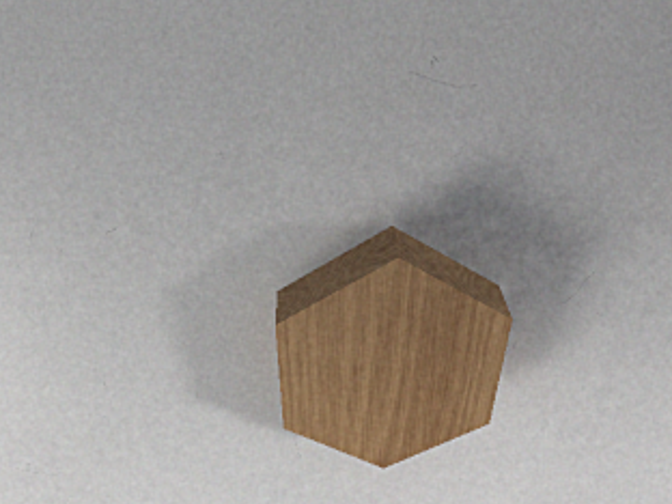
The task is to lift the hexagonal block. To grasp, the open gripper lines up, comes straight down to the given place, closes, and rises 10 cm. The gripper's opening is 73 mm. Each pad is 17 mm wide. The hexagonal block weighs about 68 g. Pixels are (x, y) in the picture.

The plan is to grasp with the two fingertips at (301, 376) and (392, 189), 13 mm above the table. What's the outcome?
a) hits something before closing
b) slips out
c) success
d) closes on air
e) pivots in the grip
a
